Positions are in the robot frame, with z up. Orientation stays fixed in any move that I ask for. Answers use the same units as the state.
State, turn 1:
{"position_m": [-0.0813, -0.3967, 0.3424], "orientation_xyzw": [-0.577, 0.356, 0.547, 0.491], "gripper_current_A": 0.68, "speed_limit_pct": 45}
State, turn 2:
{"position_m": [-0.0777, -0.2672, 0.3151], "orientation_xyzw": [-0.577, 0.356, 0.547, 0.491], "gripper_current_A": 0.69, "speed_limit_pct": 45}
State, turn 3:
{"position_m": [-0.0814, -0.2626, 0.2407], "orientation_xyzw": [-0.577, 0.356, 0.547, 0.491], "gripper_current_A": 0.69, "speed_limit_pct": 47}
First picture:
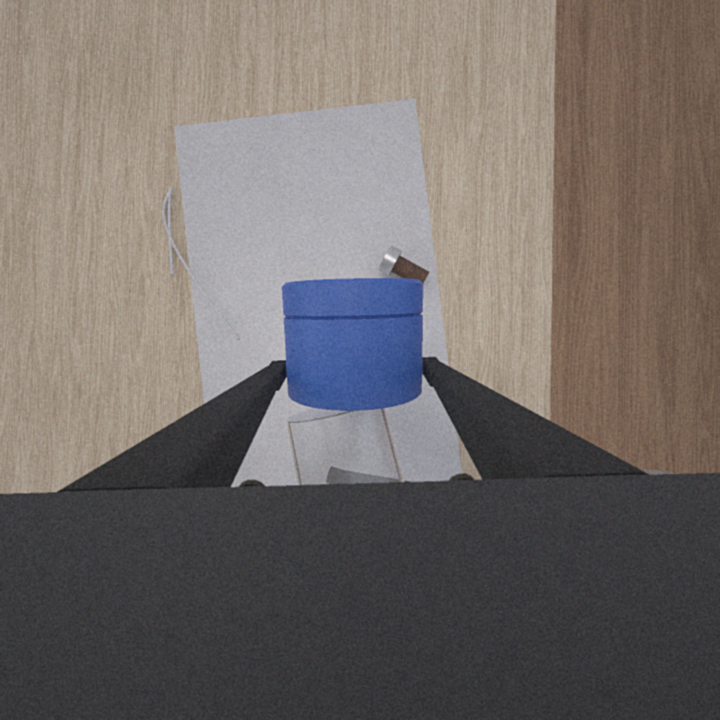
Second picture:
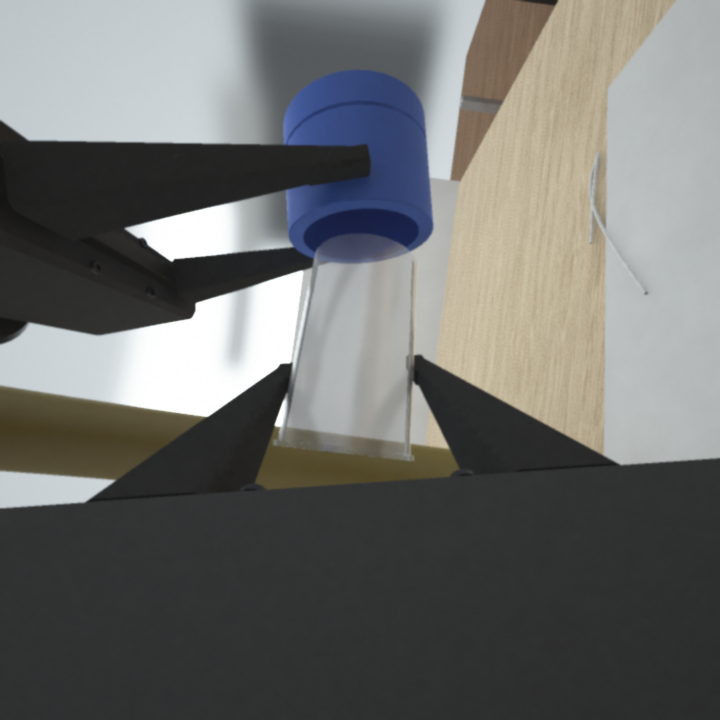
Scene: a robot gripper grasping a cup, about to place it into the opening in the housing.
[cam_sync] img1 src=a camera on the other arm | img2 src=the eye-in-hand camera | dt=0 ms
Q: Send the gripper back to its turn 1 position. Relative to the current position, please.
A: [0.0001, -0.1341, 0.1017]
